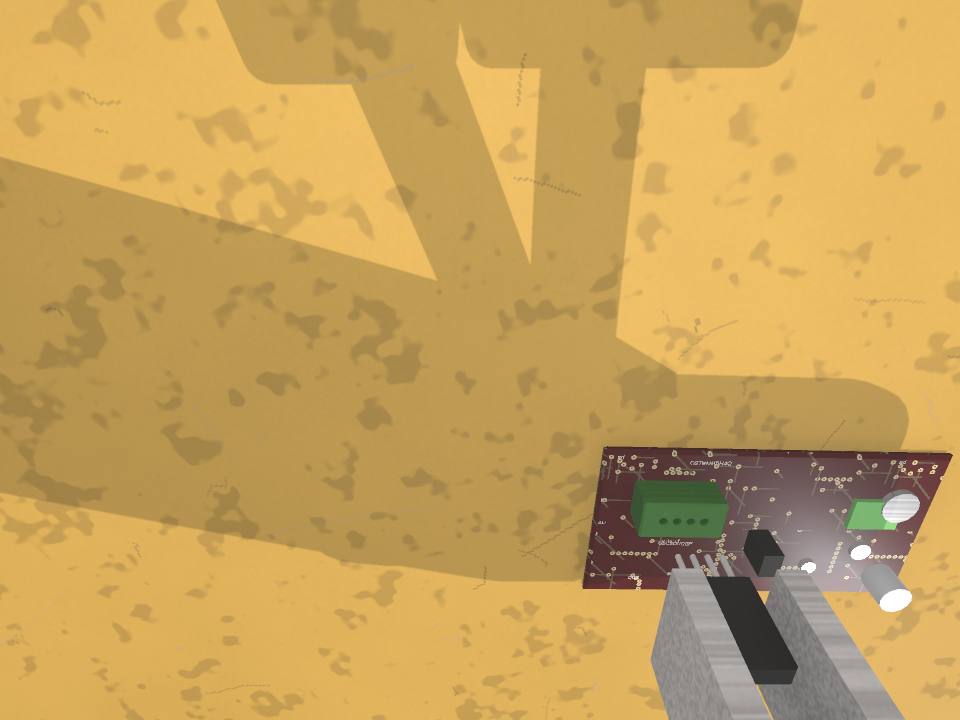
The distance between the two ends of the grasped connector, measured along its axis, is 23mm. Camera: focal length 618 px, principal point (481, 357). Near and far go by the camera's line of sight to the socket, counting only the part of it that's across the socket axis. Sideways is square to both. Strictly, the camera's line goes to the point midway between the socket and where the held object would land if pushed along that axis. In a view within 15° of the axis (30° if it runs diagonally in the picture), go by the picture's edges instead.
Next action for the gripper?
It's lined up and straight, so push it straight in.
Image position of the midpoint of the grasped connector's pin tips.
(699, 556)
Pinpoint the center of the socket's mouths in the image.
(683, 522)
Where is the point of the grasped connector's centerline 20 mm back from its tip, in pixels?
(748, 659)
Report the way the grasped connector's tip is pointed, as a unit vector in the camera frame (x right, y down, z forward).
[-0.02, -0.44, 0.90]
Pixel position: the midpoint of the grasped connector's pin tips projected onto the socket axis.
(700, 556)
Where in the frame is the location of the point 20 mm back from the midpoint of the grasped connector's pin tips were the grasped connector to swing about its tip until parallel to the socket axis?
(748, 659)
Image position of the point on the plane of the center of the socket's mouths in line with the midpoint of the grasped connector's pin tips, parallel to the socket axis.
(683, 522)
